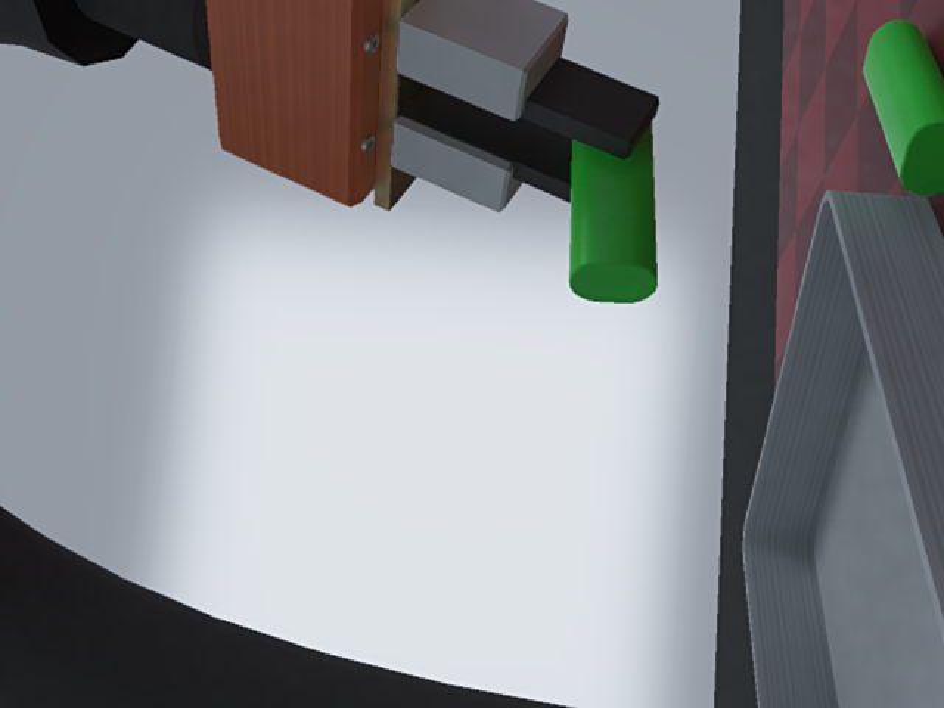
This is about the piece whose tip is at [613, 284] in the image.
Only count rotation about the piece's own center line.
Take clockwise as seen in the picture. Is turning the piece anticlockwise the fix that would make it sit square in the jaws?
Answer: No
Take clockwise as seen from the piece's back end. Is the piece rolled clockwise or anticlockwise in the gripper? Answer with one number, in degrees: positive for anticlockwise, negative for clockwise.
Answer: -6
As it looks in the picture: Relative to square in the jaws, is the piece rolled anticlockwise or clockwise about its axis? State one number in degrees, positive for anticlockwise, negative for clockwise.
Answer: +6
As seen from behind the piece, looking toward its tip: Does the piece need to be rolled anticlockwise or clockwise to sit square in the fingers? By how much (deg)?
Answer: 6° anticlockwise
